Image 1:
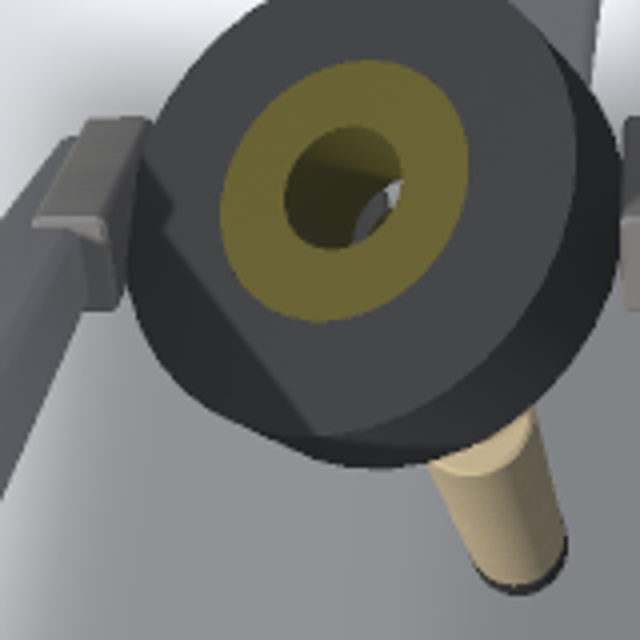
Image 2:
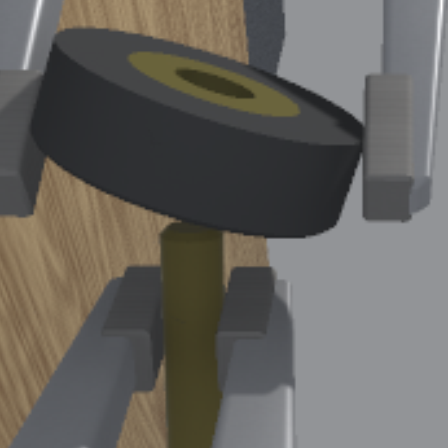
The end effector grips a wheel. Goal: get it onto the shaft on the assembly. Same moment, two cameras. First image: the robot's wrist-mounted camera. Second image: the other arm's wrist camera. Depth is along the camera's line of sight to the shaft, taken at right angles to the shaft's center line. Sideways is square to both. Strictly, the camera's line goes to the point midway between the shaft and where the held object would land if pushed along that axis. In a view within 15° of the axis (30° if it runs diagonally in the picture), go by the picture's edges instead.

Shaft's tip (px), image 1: x=410, y=242
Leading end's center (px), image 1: x=407, y=235
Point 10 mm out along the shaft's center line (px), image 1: x=396, y=205
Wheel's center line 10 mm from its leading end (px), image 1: x=359, y=199
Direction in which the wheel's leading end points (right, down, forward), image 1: [0.34, 0.41, 0.84]
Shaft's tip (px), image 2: x=191, y=226
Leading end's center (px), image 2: x=186, y=174
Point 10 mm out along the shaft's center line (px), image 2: x=189, y=155
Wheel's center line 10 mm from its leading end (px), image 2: x=208, y=106
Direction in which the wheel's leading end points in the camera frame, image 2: [-0.32, 0.91, 0.26]
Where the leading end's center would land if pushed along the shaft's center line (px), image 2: x=188, y=222
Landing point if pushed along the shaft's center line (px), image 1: x=416, y=260
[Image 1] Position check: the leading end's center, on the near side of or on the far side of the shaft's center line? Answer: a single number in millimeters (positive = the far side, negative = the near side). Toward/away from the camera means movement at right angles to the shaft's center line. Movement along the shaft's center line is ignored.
-1.9
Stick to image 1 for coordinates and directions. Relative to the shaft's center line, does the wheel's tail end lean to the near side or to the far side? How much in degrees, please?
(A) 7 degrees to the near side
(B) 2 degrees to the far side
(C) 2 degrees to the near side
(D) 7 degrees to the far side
D
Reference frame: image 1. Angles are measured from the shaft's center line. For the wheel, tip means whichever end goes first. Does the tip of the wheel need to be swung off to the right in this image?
No.
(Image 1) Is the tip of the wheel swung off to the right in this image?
Yes.
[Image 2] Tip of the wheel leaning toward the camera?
No
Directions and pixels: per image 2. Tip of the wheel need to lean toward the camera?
Yes
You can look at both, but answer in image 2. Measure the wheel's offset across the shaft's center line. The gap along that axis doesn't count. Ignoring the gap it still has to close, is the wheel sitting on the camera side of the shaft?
No
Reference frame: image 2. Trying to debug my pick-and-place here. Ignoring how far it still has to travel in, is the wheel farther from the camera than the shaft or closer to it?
Farther
